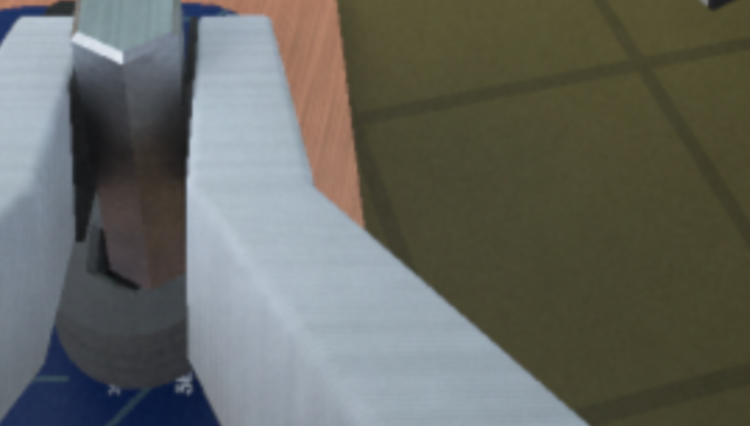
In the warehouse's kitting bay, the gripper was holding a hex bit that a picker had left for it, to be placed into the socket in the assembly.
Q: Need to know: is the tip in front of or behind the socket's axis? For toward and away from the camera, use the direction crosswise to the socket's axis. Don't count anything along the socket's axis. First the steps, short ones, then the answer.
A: Tip at [154, 249], socket at [136, 244]
Gap along the axis ≈ 7.3 mm
Pushed straight in, it lands at [157, 285]
Its miss has a component of 43.5 px toward the viewer
Scale that way ≈ 8.38 px/mm
Offset = 43.5 / 8.38 = 5.2 mm
Answer: in front
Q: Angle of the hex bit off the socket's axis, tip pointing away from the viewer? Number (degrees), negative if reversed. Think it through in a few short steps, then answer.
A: If it were straight, the hex bit would be seen about 30° from end-on
It's seen about 29° from end-on
Its top leans 30 - 29 = 1° toward the viewer, so its tip points away from the viewer
Answer: 1
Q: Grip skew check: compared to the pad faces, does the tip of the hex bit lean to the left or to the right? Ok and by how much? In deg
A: 1° right
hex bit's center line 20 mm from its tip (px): [141, 136]
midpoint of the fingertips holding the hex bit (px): [146, 88]
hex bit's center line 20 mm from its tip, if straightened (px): [142, 133]
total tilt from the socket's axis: 1°
